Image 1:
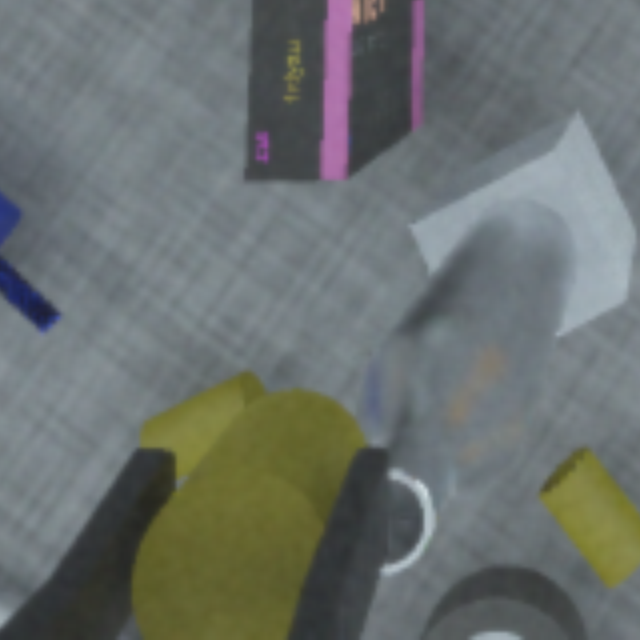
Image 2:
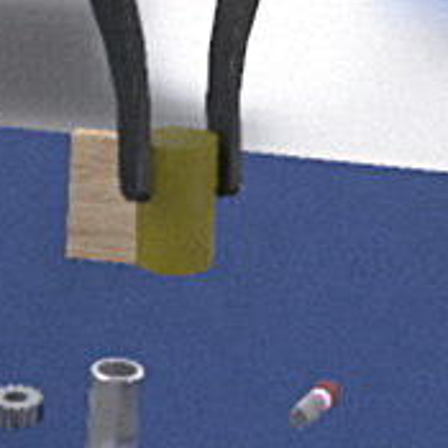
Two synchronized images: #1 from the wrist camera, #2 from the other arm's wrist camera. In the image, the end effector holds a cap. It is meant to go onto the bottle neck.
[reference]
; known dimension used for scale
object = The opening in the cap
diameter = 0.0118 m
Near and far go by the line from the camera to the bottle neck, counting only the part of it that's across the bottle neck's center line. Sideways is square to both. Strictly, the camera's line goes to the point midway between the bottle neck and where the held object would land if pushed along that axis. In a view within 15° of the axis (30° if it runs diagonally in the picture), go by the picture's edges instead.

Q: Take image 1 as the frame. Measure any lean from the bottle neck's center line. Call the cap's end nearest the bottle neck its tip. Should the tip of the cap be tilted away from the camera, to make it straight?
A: No

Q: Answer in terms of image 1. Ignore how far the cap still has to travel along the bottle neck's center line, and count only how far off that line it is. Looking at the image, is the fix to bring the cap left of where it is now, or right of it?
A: The fix is to bring it right.

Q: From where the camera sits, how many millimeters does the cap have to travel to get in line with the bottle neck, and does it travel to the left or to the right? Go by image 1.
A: 10.6 mm, to the right

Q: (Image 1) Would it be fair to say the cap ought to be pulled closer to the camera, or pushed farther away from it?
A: pushed

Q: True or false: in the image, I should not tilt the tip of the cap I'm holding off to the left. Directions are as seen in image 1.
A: True
